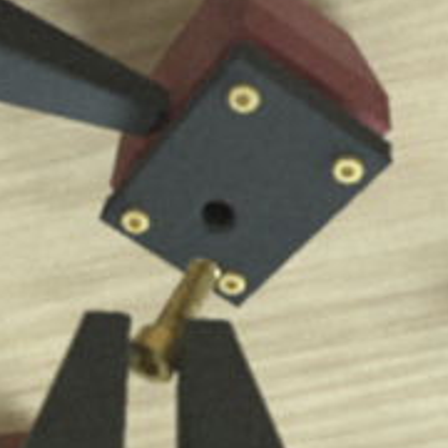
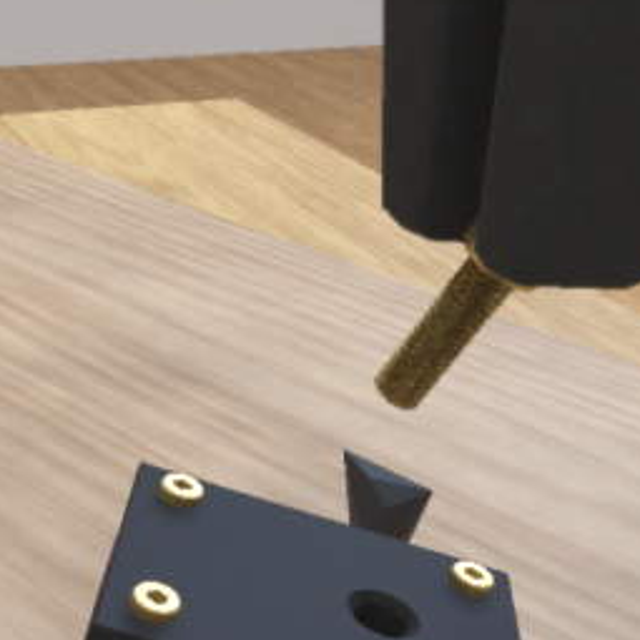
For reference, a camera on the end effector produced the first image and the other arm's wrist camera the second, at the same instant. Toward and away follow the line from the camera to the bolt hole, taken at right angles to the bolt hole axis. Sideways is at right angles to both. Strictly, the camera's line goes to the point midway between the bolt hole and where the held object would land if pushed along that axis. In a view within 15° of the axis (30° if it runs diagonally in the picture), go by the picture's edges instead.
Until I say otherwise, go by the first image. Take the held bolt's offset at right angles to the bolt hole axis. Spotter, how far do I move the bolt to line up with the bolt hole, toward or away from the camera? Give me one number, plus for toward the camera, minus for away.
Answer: -10 mm

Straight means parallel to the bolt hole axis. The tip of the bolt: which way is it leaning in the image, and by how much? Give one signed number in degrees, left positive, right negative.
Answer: -15°

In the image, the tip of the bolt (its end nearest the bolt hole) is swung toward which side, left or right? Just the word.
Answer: right

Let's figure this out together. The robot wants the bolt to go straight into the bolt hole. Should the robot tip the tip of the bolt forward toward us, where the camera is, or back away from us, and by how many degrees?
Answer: Back away from us, 7 degrees.

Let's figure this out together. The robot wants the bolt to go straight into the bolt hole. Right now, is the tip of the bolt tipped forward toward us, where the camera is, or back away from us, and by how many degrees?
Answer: Forward toward us, 7 degrees.

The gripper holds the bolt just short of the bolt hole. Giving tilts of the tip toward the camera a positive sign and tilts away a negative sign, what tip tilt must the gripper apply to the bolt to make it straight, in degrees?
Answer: -7°
